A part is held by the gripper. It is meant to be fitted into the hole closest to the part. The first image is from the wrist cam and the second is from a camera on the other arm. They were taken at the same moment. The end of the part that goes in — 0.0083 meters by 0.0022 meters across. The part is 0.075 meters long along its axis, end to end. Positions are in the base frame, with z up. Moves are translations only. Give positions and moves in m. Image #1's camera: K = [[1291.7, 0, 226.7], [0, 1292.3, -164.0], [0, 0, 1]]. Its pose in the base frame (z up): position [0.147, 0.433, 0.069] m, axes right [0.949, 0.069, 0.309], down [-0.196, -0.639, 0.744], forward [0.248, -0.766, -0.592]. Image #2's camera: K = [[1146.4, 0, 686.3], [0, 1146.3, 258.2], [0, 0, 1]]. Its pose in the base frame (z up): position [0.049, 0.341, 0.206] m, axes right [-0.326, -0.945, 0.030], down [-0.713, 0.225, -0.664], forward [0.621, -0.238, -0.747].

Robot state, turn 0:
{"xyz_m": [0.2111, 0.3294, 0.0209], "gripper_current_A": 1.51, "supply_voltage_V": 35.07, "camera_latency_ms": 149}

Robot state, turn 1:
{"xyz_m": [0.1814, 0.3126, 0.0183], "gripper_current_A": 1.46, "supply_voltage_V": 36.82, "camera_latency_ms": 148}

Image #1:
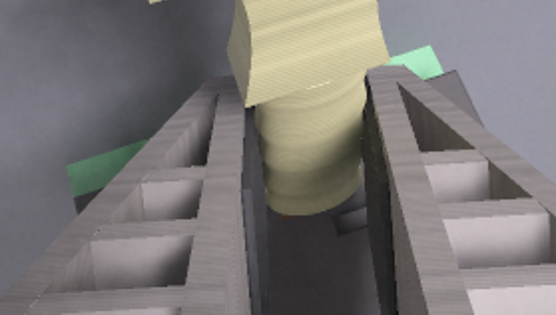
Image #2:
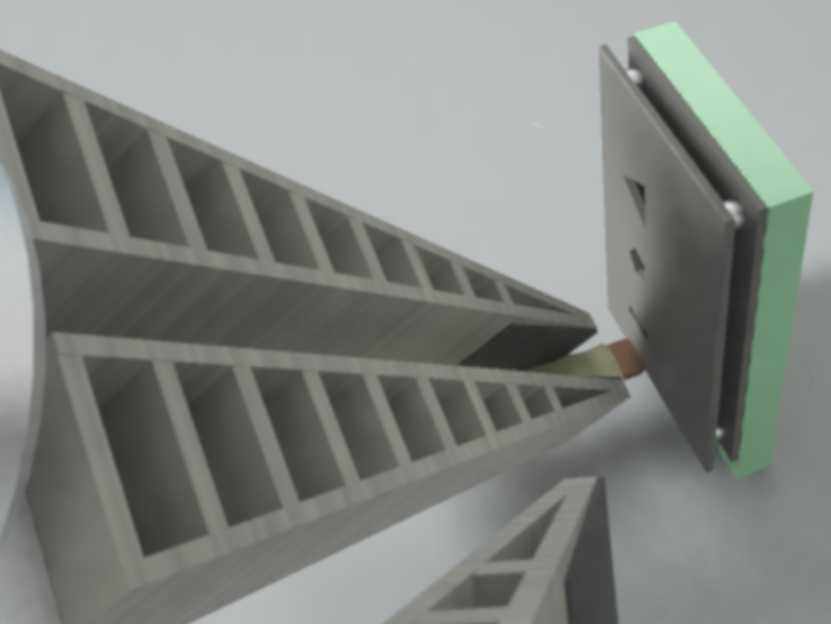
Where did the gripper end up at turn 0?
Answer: [0.2111, 0.3294, 0.0209]
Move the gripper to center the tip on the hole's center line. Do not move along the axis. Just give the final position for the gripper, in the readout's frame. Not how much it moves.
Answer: [0.1872, 0.3134, 0.0204]
